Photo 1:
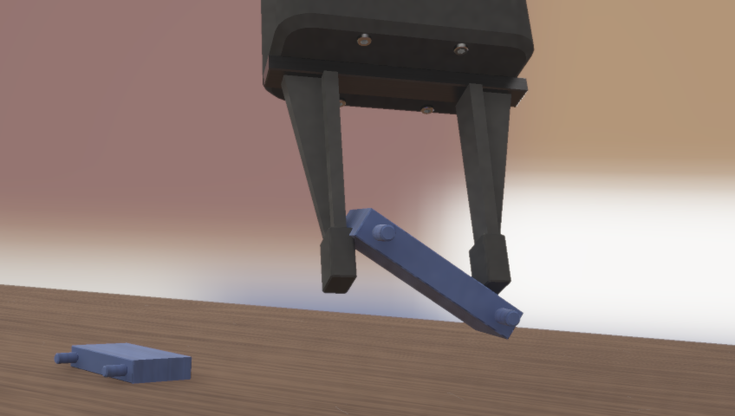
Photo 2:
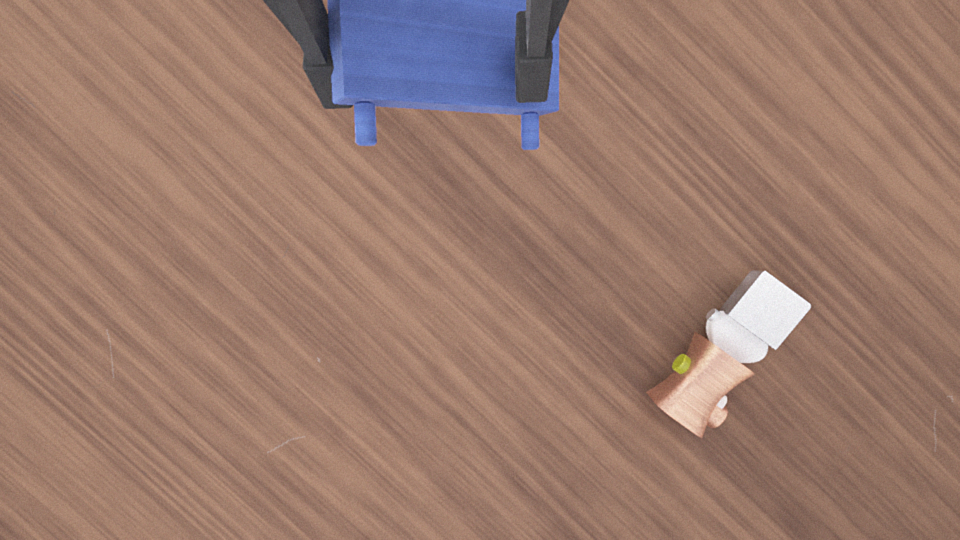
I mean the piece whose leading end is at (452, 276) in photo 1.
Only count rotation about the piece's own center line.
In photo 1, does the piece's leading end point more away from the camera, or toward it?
Toward
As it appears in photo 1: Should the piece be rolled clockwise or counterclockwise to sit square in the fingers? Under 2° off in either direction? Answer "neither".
Counterclockwise
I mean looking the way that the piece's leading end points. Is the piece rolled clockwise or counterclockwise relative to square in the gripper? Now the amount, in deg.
Counterclockwise, 31.0°
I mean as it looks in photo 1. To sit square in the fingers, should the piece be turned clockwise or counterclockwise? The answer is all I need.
Counterclockwise
